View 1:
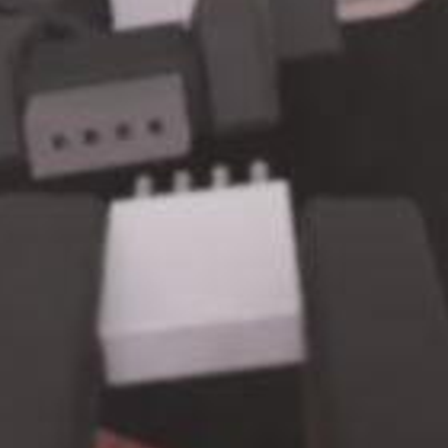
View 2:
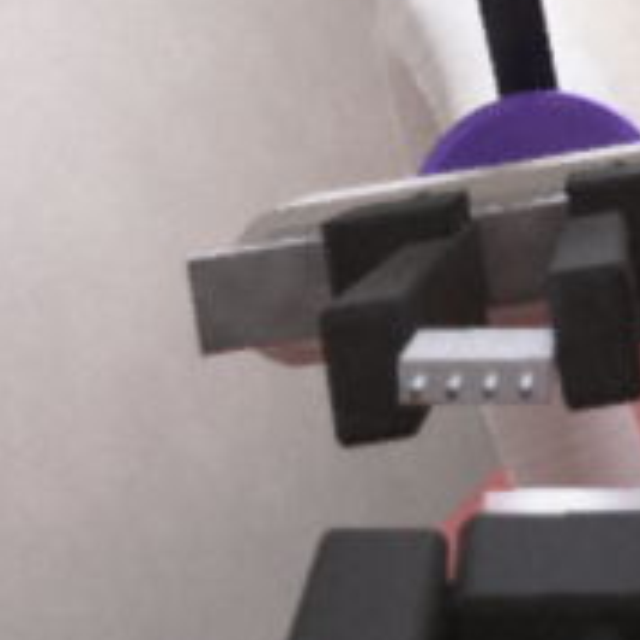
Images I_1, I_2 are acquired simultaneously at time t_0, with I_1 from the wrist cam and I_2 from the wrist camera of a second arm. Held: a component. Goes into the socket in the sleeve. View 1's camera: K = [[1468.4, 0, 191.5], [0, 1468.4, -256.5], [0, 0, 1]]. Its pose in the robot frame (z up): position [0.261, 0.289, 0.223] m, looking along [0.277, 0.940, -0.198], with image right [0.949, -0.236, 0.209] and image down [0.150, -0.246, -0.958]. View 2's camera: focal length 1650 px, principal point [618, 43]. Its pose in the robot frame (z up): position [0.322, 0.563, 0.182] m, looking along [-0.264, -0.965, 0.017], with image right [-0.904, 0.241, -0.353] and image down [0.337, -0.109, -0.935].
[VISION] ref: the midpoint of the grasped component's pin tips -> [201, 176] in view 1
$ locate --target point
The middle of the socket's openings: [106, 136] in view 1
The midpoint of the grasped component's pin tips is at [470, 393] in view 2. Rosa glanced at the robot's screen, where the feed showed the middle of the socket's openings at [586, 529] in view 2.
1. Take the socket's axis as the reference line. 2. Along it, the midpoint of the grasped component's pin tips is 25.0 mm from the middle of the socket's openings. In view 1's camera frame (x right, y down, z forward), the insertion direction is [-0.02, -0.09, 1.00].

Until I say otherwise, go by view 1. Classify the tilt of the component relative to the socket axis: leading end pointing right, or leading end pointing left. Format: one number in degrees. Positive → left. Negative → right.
-1
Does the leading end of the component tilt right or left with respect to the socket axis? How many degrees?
right, 1°
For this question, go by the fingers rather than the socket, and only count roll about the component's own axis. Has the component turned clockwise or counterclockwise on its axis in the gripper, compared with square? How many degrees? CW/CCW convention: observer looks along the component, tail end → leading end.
counterclockwise, 8°
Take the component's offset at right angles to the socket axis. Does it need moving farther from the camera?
Yes.
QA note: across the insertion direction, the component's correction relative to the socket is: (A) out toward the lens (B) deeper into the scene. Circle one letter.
B
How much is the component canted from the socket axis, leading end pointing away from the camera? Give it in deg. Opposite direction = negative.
-7
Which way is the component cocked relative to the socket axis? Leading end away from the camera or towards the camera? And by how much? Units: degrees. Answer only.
towards, 7°
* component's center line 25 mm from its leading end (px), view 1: [203, 342]
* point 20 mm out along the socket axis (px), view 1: [99, 210]
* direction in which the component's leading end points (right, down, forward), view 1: [0.00, -0.20, 0.98]
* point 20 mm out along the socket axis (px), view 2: [578, 447]
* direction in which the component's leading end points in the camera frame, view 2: [0.01, -0.02, -1.00]
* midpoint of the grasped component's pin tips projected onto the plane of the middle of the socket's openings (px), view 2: [459, 487]
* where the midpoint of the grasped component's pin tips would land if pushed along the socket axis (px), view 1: [195, 88]
